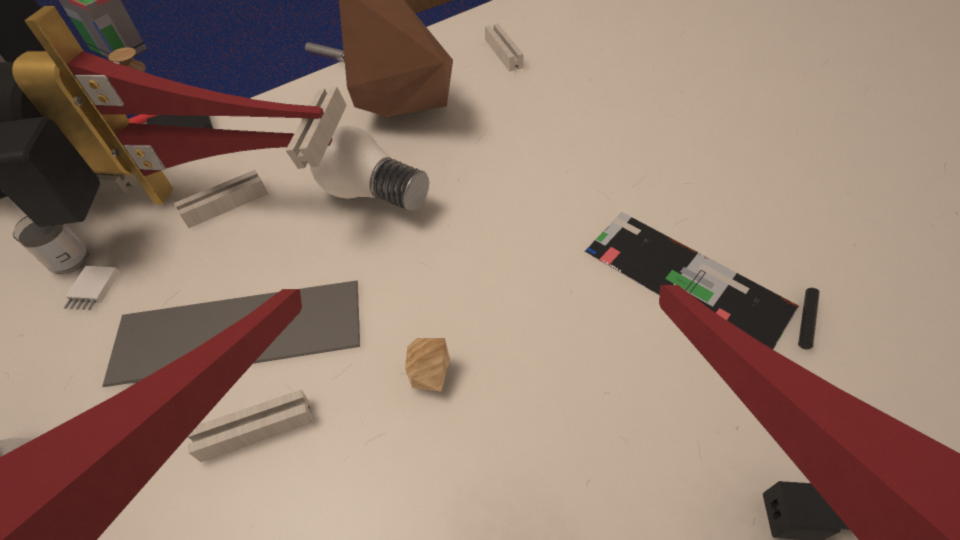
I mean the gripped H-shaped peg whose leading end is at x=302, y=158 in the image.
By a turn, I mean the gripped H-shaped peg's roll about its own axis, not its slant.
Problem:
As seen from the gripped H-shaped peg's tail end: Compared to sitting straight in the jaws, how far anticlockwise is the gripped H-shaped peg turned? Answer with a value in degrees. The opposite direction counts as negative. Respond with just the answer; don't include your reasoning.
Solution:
-11
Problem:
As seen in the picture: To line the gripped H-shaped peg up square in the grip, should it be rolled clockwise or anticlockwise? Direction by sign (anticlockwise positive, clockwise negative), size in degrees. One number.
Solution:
-11
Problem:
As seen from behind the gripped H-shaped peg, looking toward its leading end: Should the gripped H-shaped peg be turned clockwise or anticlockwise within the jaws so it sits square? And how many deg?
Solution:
Anticlockwise, 11°
